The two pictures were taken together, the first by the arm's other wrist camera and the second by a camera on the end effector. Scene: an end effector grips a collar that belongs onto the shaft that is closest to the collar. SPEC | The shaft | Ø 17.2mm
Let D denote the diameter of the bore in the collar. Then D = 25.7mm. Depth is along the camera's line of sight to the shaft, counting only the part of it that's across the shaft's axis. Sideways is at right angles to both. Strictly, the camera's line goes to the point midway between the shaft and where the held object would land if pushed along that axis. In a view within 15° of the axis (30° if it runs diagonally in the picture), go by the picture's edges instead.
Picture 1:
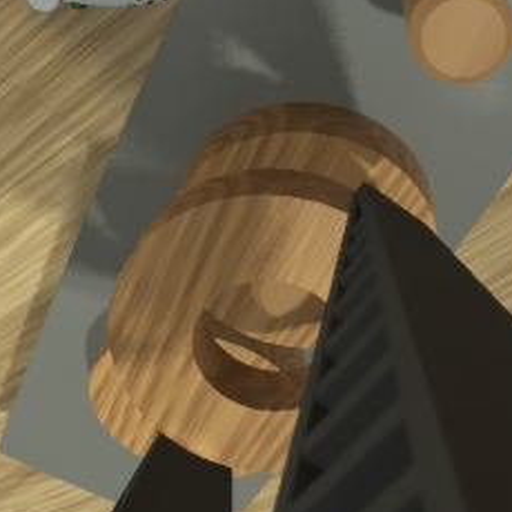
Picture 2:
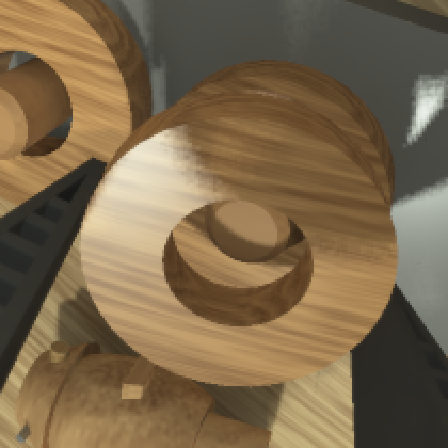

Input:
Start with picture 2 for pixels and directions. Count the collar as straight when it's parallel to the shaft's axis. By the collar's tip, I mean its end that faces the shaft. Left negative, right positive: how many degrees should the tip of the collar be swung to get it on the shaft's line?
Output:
11°
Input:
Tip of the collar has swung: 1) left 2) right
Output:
1
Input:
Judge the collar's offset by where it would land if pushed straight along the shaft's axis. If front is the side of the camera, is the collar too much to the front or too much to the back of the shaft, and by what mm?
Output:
Too much to the front, 3.6 mm.
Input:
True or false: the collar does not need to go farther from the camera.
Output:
False
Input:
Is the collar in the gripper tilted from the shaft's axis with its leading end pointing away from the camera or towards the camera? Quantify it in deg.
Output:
Away, 6 deg
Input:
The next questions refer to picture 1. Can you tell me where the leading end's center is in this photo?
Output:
(275, 311)
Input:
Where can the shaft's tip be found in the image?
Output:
(296, 297)
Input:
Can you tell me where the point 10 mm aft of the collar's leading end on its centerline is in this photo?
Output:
(271, 339)
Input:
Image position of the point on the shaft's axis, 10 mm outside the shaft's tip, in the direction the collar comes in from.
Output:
(291, 334)
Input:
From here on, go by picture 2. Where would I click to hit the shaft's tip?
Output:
(244, 231)
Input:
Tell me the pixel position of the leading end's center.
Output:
(240, 230)
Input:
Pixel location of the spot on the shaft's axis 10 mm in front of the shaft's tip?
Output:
(230, 256)
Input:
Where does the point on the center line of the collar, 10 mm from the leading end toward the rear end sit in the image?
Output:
(238, 257)
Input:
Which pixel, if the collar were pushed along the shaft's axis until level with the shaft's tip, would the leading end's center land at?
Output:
(249, 215)
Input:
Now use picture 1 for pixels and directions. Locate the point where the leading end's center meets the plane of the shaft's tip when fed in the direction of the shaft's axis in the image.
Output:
(278, 290)
